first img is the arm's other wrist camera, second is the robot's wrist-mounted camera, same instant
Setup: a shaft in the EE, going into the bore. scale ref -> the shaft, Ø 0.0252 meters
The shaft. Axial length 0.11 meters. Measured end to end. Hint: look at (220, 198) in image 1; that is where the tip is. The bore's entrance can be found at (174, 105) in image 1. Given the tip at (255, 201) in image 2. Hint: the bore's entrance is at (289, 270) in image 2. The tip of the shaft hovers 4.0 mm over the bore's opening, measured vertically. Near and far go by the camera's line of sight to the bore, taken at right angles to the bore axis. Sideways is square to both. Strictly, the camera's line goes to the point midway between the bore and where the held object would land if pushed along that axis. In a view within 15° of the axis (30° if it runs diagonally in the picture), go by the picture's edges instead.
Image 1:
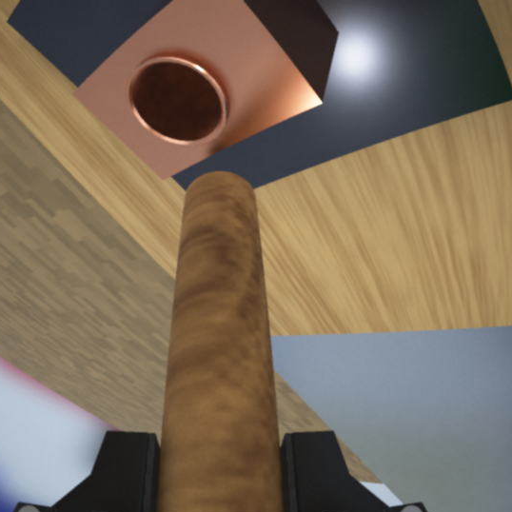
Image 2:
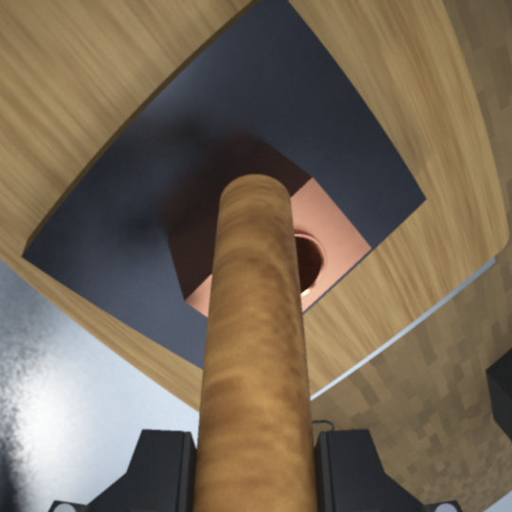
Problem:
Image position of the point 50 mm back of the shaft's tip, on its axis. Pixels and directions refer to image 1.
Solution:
(220, 304)
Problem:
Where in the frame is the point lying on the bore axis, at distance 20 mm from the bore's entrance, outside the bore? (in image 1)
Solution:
(148, 143)
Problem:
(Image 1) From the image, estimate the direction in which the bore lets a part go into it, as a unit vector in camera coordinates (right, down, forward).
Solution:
[0.30, -0.81, 0.51]
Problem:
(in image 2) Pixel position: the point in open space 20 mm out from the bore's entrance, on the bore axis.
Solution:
(308, 297)
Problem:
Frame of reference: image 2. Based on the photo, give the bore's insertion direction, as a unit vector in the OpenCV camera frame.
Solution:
[-0.30, -0.53, 0.80]
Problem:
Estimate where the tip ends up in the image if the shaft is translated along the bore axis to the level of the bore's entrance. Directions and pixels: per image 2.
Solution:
(252, 197)
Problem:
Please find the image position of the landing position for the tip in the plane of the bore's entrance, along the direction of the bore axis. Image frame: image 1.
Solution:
(223, 191)
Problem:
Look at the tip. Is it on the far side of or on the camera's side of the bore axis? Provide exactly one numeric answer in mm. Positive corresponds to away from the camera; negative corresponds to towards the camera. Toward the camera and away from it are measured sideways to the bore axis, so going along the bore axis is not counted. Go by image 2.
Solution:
-38
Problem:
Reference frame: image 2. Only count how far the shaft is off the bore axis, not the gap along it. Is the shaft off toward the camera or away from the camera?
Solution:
toward the camera
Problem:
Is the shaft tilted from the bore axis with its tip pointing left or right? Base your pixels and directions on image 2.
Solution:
right
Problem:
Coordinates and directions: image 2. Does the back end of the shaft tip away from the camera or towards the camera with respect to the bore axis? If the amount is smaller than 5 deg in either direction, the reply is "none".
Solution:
none
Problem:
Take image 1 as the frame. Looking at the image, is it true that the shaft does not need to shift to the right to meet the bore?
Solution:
Yes
